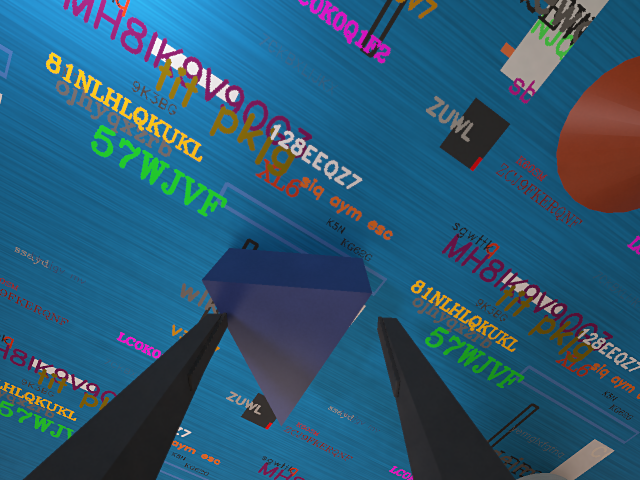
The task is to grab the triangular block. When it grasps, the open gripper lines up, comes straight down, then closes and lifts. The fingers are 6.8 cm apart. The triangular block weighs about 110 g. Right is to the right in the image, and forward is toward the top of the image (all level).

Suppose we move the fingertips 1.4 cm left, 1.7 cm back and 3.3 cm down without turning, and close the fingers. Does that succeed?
Yes.

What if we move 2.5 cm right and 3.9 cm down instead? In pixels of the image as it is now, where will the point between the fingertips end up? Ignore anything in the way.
(352, 282)
